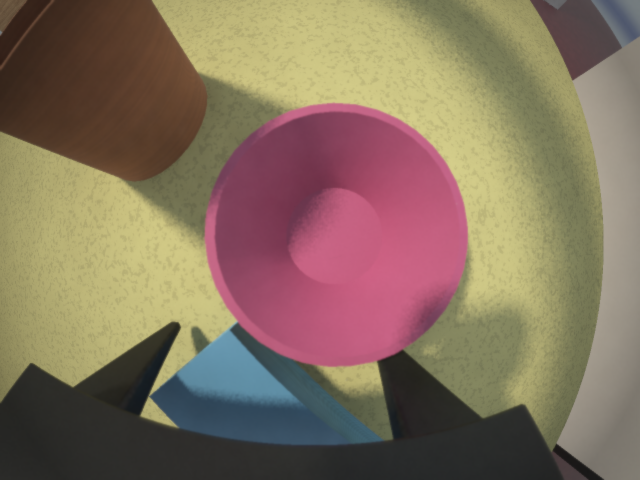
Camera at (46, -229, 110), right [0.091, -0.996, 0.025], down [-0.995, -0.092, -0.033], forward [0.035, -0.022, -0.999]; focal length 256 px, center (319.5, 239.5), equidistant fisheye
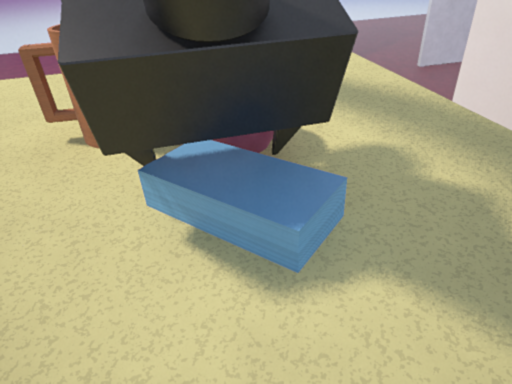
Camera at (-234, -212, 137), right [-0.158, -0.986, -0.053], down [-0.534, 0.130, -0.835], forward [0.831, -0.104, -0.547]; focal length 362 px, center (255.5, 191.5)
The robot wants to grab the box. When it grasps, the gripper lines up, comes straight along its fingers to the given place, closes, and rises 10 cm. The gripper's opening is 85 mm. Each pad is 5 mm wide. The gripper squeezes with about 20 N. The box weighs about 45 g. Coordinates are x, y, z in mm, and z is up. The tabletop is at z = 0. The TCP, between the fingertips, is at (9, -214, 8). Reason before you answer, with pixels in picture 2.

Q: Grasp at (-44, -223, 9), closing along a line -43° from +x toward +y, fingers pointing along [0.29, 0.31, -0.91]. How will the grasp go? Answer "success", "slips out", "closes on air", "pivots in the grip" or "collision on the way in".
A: Open fingertips: (190, 236) and (271, 169)
Their height above the table: 9 mm
Way in: clear.
The fingers overlap it by 22 mm from their tips.
Width at the pads: 55 mm
Once gripped, the pads press on it head-on.
Weight: about 45 g
Center of mass: (239, 192)
The pads can hold that.
Answer: success
